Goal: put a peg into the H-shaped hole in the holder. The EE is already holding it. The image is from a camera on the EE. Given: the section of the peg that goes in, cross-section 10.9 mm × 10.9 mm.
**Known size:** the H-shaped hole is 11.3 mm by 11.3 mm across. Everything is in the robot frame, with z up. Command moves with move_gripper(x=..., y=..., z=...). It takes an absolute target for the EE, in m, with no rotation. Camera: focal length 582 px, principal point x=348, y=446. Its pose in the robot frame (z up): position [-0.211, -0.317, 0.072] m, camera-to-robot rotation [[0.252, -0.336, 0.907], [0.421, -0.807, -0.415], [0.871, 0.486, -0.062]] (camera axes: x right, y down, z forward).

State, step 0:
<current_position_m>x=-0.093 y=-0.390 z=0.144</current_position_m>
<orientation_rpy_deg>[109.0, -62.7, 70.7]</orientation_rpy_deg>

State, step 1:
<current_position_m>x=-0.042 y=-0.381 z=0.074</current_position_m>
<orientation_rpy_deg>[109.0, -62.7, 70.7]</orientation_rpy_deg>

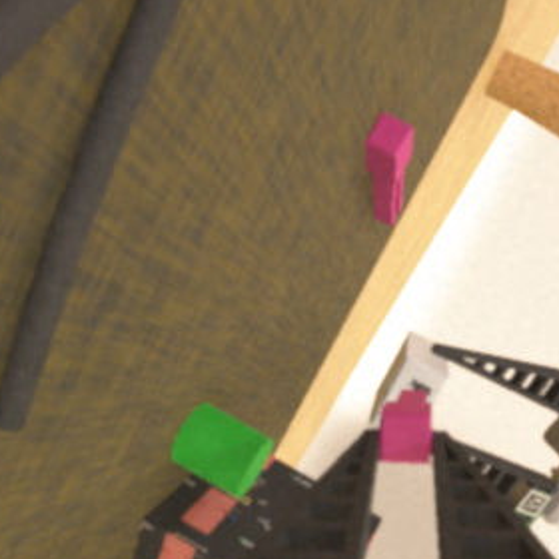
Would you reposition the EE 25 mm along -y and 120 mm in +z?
move_gripper(x=-0.042, y=-0.406, z=0.194)
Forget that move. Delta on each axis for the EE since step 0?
x=0.051 y=0.009 z=-0.070
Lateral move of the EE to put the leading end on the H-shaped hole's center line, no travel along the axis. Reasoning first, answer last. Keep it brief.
Now at x=-0.042 y=-0.381 z=0.074
Move by x=0.000 y=-0.003 z=0.002
x: -0.042 + 0.000 = -0.042
y: -0.381 - 0.003 = -0.384
z: 0.074 + 0.002 = 0.076
So: move_gripper(x=-0.042, y=-0.384, z=0.076)
